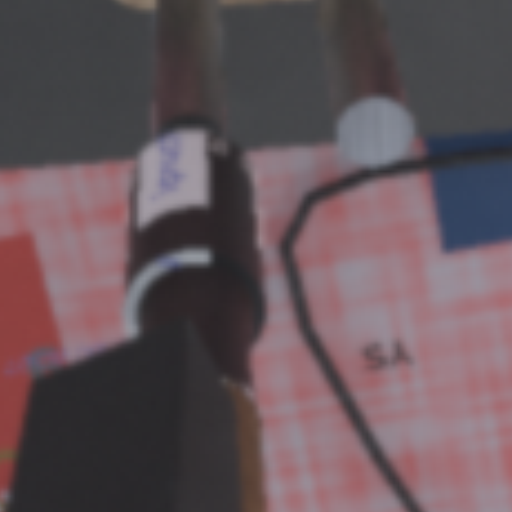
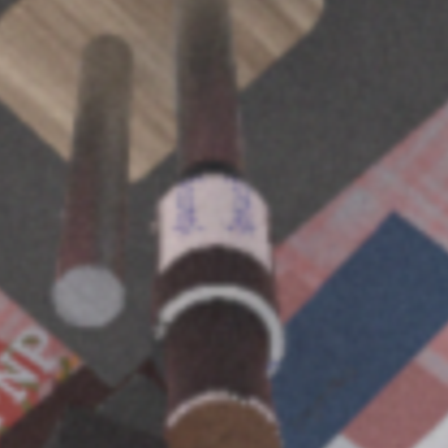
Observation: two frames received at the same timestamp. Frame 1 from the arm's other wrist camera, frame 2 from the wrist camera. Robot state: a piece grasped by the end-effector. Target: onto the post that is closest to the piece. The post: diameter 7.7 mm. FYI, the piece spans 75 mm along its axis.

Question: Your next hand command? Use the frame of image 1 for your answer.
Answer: It's lined up and straight, so push it straight on.
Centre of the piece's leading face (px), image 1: (193, 185)
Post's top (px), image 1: (189, 147)
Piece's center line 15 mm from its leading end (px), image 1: (194, 268)
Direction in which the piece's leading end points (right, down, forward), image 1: [-0.06, -0.38, 0.92]
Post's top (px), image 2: (211, 190)
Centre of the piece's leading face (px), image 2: (211, 228)
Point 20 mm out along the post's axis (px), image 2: (215, 285)
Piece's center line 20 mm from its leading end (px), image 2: (216, 331)
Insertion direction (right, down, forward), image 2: [-0.07, -0.36, 0.93]
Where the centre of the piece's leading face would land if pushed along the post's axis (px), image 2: (210, 192)
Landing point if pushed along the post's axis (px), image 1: (192, 146)
